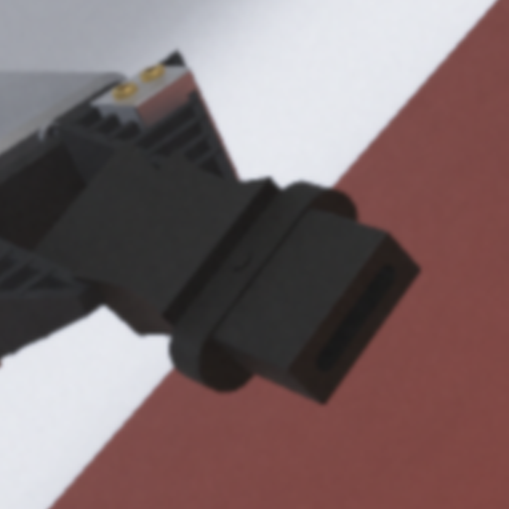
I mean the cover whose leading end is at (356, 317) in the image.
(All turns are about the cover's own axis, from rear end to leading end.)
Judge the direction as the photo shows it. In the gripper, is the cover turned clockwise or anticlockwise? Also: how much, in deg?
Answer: anticlockwise, 20.0°

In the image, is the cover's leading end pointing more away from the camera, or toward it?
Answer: toward

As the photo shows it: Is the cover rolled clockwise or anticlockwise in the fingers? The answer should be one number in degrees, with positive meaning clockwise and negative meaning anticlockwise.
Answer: -20.0
